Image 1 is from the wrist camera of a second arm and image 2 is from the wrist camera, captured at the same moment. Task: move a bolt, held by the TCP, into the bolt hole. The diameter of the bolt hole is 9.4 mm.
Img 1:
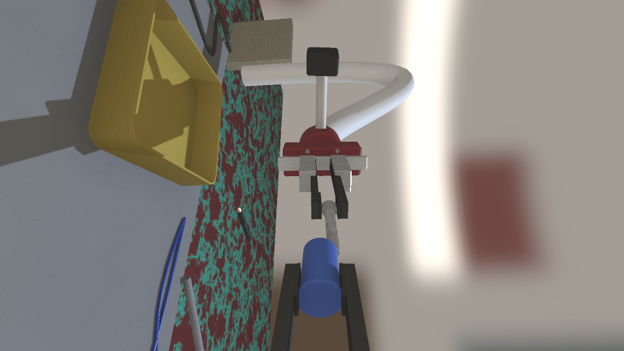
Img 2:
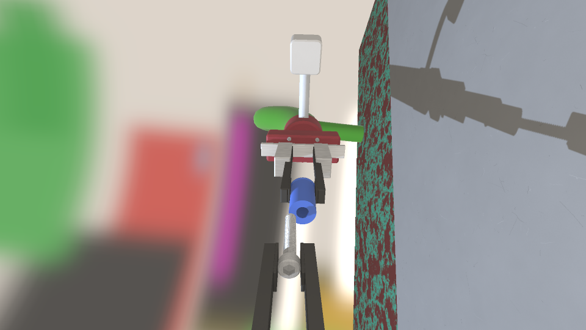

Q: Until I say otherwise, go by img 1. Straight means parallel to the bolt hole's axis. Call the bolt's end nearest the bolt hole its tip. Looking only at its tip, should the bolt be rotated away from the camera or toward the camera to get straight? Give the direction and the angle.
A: Toward the camera, 4°
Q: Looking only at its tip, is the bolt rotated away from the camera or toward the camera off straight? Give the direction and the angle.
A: Away from the camera, 4°
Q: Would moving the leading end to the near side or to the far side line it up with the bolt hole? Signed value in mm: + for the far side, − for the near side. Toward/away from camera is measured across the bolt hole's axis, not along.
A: -3.1
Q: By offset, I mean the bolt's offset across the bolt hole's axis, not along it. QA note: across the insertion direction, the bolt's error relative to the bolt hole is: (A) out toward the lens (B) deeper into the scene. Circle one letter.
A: B
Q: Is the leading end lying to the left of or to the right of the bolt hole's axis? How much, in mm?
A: right, 8.5 mm
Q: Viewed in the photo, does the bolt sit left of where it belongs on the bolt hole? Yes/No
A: No
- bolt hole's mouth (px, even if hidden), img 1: (320, 252)
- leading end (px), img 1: (333, 252)
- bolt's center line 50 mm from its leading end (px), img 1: (329, 209)
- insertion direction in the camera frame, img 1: [0.00, 0.34, -0.94]
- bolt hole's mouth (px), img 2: (302, 212)
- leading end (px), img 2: (290, 217)
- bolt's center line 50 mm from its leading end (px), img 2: (289, 263)
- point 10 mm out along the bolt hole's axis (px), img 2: (302, 220)
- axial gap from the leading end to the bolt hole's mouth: 3.1 mm
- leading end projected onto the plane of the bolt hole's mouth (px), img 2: (290, 215)
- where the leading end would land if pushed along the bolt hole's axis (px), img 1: (334, 255)
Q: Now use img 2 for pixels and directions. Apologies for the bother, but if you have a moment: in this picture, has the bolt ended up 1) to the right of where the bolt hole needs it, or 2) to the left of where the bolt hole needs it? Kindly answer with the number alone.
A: 2
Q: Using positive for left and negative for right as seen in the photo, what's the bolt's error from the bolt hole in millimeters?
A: +8.5 mm
